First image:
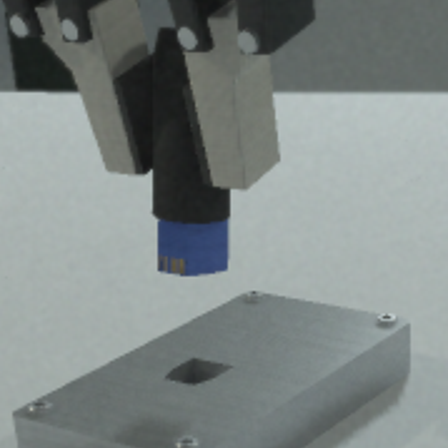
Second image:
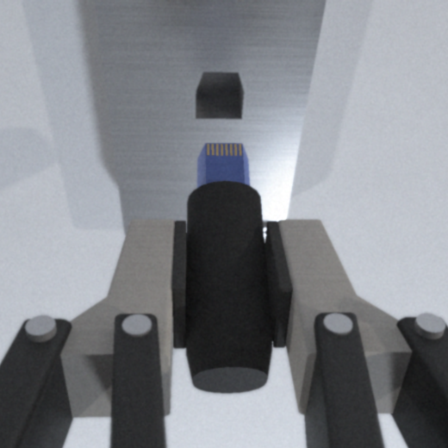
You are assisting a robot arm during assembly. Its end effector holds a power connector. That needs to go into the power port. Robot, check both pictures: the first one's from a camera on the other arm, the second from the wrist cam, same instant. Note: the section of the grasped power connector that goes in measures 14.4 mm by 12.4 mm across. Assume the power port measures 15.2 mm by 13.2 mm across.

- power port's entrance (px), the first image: [196, 372]
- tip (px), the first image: [190, 270]
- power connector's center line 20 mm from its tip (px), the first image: [191, 185]
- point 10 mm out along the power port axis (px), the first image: [193, 334]
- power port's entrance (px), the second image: [219, 96]
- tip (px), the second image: [222, 162]
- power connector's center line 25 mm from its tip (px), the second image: [225, 250]
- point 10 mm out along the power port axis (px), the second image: [221, 118]
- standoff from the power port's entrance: 26.2 mm
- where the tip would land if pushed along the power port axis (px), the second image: [219, 98]
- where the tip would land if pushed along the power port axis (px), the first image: [198, 371]
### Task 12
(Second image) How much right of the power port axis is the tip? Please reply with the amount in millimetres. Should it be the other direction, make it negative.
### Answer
-0.2
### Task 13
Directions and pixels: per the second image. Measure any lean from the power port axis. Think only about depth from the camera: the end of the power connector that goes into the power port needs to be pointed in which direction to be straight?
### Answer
Away from the camera
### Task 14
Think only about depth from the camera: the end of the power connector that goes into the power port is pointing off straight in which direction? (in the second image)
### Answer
Toward the camera
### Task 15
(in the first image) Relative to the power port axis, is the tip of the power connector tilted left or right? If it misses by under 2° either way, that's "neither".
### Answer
left
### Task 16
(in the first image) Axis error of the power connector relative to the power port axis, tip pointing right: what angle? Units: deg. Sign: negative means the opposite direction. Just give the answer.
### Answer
-5.7
